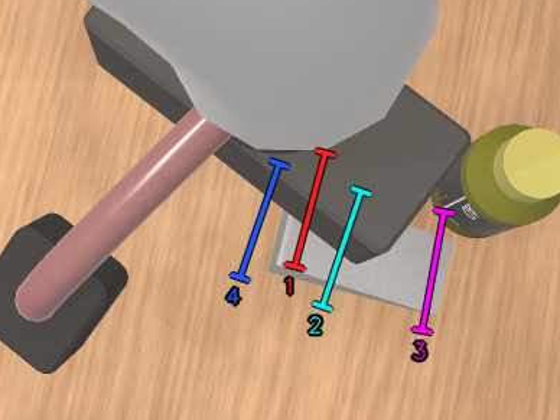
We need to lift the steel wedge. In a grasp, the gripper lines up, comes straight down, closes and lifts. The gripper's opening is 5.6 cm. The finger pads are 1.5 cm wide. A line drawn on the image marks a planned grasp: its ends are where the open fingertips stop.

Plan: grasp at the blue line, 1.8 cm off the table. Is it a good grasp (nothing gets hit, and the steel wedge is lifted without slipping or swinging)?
No.
